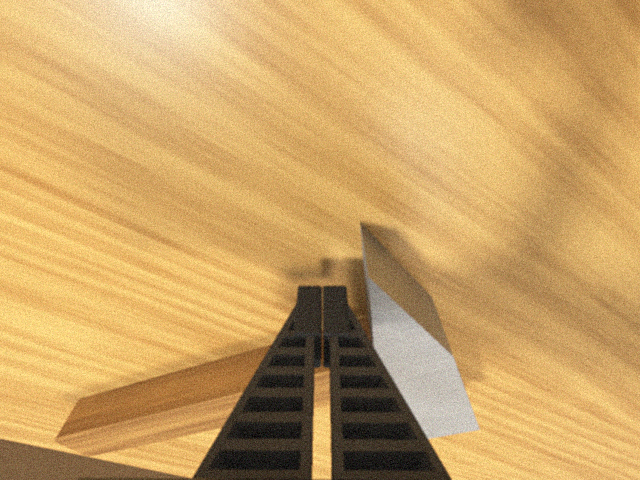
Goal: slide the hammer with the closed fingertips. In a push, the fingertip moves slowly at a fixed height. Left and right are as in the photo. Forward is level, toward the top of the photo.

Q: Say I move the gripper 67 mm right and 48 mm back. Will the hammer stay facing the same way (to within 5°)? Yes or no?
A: No

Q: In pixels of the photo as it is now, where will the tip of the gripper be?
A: [472, 376]

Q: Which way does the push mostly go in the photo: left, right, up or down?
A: right

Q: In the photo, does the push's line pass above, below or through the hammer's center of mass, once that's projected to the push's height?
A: Above it
